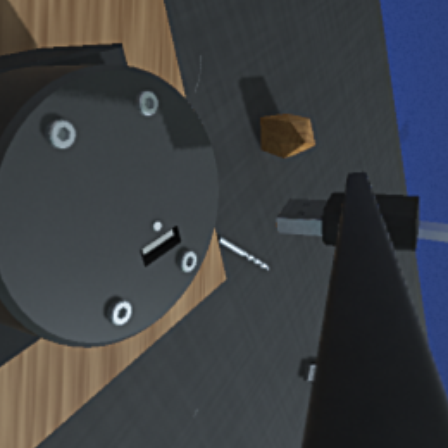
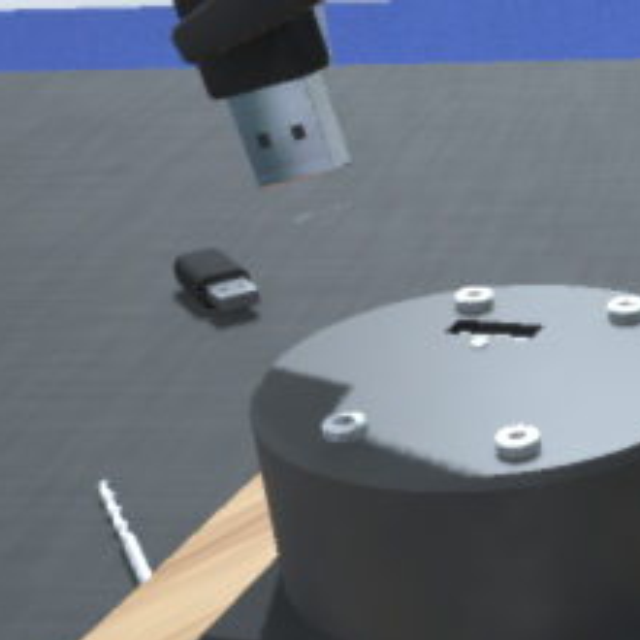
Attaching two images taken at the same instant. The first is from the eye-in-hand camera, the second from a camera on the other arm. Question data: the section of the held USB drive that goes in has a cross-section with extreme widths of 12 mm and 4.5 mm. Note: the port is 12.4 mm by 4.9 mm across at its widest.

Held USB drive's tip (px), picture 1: [283, 215]
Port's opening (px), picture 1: [161, 245]
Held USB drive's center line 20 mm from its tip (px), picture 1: [358, 219]
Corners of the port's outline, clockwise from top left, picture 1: [139, 249], [177, 224], [181, 241], [144, 267]
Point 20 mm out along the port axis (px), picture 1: [228, 258]
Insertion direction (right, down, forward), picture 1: [-0.89, -0.08, 0.45]
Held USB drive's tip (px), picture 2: [305, 176]
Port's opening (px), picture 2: [494, 329]
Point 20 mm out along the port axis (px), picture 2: [476, 178]
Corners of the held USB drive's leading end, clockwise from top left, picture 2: [259, 190], [276, 181], [352, 162], [336, 171]
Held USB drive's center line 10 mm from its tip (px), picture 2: [277, 98]
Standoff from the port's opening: 18.5 mm
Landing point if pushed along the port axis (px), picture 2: [329, 311]
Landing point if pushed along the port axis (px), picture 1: [227, 207]
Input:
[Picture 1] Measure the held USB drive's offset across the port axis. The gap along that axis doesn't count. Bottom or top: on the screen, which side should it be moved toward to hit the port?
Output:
bottom
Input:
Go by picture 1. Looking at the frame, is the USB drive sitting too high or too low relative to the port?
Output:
Too high
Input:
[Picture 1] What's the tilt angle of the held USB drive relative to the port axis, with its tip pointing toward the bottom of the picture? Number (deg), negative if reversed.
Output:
5
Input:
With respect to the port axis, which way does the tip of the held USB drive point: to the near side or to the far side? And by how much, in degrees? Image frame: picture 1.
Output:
14° to the near side
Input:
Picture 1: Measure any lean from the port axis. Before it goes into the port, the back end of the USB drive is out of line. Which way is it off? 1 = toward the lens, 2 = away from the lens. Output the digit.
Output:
2
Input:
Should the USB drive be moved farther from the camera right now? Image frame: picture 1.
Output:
No
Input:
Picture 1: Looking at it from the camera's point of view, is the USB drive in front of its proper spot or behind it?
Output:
behind
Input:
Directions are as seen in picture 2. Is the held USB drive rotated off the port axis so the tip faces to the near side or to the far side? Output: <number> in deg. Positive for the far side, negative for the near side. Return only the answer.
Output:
-10
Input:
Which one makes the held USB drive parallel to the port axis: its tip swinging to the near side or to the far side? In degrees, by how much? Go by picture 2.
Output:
10° to the far side
